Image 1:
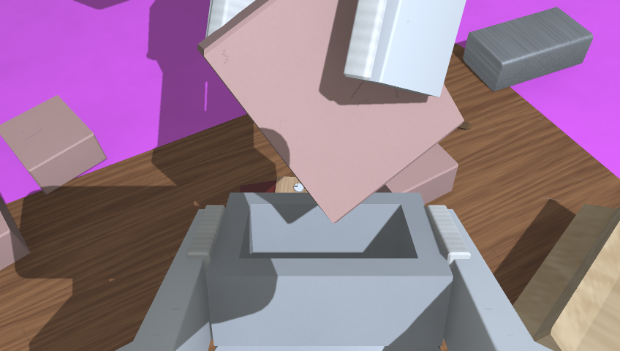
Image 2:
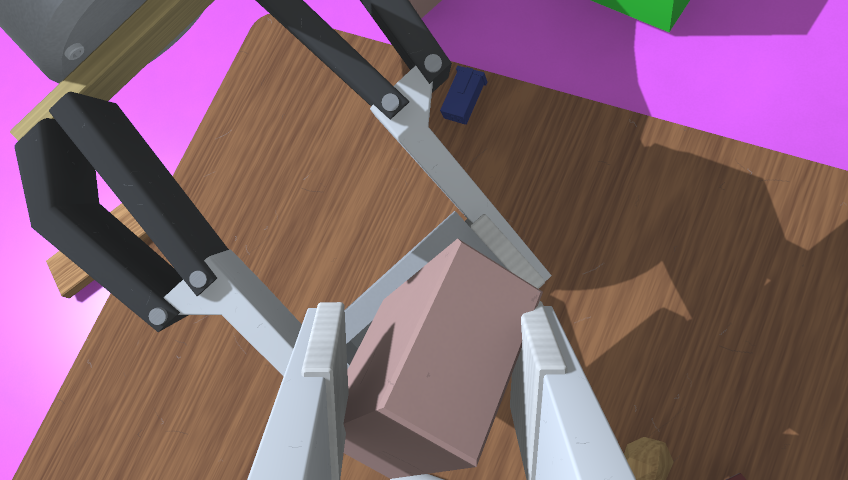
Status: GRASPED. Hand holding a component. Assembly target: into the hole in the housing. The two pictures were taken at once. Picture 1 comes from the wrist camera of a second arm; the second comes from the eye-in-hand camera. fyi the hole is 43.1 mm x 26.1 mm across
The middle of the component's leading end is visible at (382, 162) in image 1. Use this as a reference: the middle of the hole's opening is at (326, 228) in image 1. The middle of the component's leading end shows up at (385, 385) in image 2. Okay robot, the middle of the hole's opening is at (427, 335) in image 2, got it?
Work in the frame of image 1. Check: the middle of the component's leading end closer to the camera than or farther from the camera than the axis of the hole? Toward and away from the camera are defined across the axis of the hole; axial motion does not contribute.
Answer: farther

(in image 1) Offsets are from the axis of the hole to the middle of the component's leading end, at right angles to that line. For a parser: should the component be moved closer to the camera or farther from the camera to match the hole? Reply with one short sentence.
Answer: It should be moved closer to the camera.

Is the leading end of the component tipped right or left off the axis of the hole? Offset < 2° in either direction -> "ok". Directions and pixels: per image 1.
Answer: right

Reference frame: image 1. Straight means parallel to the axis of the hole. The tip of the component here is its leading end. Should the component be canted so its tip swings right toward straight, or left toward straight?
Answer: Left

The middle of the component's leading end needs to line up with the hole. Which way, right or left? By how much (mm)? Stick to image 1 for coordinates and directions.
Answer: 13.3 mm left

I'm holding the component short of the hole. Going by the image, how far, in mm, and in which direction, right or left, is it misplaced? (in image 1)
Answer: 13.3 mm, right

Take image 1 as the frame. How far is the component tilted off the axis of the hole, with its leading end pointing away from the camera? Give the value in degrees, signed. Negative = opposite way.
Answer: 5.1

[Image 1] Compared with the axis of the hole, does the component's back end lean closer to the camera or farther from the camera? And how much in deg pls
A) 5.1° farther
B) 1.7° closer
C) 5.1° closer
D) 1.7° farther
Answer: C

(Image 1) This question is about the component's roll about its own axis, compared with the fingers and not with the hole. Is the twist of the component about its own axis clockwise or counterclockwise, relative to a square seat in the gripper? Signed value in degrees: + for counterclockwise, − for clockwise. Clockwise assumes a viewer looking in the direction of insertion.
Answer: -26.0

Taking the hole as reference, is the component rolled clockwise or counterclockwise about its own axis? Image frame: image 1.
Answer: counterclockwise

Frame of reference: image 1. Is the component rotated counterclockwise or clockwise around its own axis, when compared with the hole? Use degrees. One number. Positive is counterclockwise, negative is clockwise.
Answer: 18.2

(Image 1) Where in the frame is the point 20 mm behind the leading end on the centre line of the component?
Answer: (339, 97)

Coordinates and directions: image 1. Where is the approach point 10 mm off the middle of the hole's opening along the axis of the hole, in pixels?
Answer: (327, 195)

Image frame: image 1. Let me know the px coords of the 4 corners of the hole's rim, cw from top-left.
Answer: (250, 203), (400, 203), (418, 258), (238, 258)

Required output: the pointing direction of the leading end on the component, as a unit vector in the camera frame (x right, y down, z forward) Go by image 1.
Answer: [0.55, 0.73, 0.39]

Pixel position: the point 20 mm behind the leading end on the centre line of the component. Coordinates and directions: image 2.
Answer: (415, 371)

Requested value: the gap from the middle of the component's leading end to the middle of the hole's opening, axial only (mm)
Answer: 19.4

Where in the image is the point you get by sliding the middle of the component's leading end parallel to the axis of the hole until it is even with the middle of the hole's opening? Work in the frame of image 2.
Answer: (391, 367)

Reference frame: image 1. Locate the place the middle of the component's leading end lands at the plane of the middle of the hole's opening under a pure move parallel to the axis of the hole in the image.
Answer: (377, 228)
